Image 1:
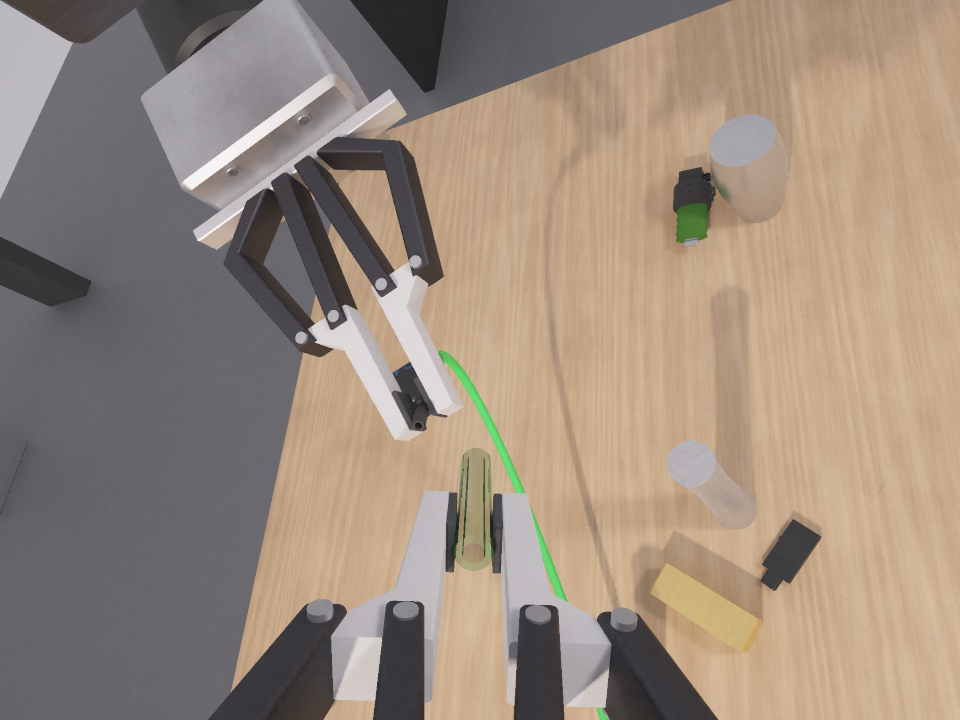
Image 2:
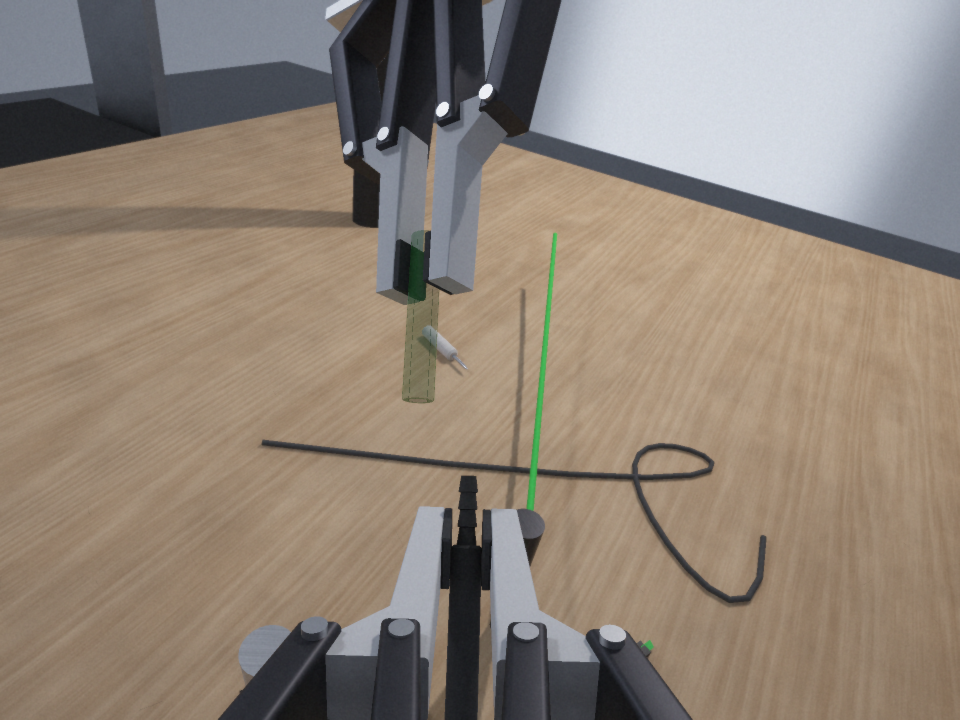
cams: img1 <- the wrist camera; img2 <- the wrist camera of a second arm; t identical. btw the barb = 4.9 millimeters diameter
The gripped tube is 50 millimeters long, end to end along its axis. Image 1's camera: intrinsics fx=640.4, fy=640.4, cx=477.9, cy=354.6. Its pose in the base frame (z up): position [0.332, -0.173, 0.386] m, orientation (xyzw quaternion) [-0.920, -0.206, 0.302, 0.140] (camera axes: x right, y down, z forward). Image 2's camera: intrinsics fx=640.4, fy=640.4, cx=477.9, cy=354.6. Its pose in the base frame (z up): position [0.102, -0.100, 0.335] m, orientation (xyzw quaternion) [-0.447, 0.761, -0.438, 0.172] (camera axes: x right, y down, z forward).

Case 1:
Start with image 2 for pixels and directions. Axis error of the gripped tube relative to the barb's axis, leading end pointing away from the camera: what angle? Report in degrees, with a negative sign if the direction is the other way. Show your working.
Leading end at [418, 400]
30 mm back along its center line: [423, 299]
If it were straight, that would be at [423, 299]
The difference has a component of 0.0 px nearer to the camera
At about 1.16 px/mm, that's 0.0 / 1.16 = 0.0 mm
Its back end leans asin(0.0 / 30) = 0° that way
Answer: 0
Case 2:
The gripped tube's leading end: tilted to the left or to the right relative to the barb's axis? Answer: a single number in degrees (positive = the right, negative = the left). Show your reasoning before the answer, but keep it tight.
Leading end at [418, 400]
30 mm back along its center line: [423, 299]
If it were straight, that would be at [423, 299]
The difference has a component of 0.0 px to the right
At about 3.44 px/mm, that's 0.0 / 3.44 = 0.0 mm
Its back end leans asin(0.0 / 30) = 0° that way
Answer: 0
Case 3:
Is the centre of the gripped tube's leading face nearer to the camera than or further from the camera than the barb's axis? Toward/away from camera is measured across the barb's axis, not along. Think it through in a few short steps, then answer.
Image 2: leading end at [418, 400], barb at [468, 475]
Image 1: leading end at [476, 461], barb at [418, 425]
Let g be the gap along the axis, d the offset away from image 2's camera, and s the offset to the right in image 2
s ≈ -14.3 mm
In image 2 it looks 20.3 mm out along the axis: 1.0 g - 0.07 d = 20.3
In image 1 it looks 19.8 mm across the axis (right is positive): 0.78 d - 0.63 s = 19.8
Solving: g = 21.3 mm, d = 13.8 mm
Answer: Further
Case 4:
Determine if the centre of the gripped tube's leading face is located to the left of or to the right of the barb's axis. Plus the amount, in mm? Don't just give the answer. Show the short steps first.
Leading end at [418, 400], barb at [468, 475]
Gap along the axis ≈ 21.3 mm
Pushed straight on, it lands at [413, 477]
Its miss has a component of 54.7 px to the left
Scale that way ≈ 3.83 px/mm
Offset = 54.7 / 3.83 = 14.3 mm
Answer: 14.3 mm left
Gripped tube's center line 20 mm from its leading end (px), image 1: [475, 492]
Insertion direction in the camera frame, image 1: [0.01, -0.26, 0.96]
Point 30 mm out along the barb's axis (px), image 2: [472, 360]
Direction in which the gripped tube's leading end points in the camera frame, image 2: [-0.03, 0.97, -0.26]
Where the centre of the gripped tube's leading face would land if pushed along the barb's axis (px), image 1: [477, 434]
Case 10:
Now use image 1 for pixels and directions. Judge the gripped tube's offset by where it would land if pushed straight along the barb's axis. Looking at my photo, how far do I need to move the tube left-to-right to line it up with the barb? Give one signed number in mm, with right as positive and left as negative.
-20.0 mm
